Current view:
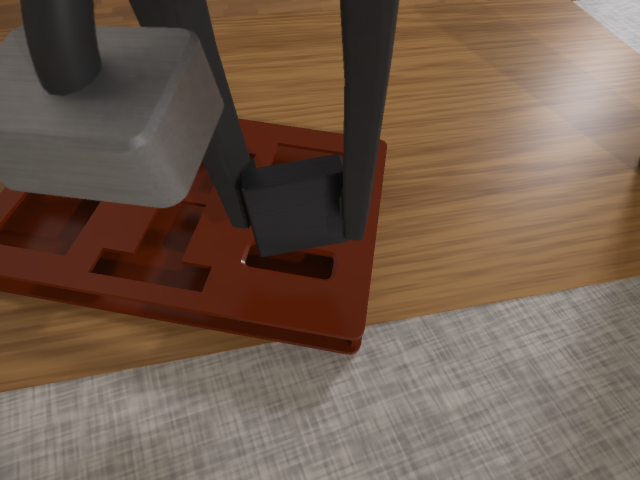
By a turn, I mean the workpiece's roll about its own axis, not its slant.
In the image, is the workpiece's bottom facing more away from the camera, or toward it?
Away

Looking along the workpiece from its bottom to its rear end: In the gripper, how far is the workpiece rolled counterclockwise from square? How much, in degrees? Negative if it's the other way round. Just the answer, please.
-22
